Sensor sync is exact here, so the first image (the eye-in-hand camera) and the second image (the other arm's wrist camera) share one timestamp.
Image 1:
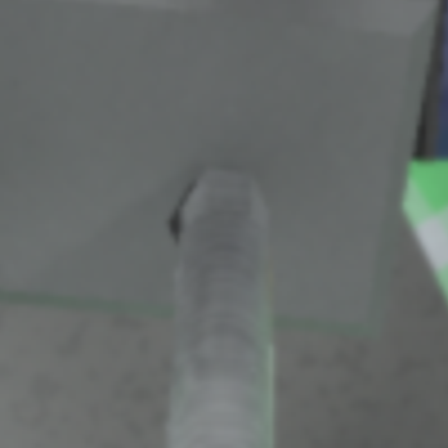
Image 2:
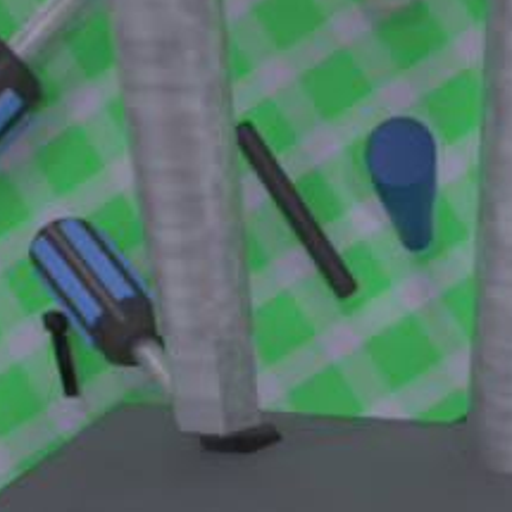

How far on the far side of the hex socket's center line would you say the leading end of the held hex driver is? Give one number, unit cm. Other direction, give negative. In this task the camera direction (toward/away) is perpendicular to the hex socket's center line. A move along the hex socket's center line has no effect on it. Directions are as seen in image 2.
-0.2
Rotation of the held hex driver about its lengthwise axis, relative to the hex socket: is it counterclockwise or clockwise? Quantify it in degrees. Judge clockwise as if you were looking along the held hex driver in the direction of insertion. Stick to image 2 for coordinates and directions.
0°
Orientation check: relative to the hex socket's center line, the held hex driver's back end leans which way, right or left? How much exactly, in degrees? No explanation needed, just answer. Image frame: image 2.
2° right
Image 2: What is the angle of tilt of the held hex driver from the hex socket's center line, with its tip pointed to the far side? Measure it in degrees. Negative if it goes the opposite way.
-5
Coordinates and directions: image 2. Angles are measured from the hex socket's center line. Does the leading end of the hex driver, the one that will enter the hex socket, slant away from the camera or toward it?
toward
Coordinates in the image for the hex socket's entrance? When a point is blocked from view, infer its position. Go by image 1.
(212, 227)
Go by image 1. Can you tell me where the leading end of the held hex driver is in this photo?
(225, 209)
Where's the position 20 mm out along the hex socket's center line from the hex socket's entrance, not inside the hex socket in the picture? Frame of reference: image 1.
(211, 306)
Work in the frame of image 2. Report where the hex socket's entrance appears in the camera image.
(240, 437)
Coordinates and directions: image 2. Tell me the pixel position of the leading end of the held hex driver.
(218, 426)
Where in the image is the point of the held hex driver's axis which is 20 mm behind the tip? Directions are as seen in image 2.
(193, 222)
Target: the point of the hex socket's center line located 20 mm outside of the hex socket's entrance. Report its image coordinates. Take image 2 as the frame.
(212, 246)
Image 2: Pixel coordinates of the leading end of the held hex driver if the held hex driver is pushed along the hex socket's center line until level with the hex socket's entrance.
(221, 445)
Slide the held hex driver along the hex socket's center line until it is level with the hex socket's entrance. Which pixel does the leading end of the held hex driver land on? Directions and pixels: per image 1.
(225, 201)
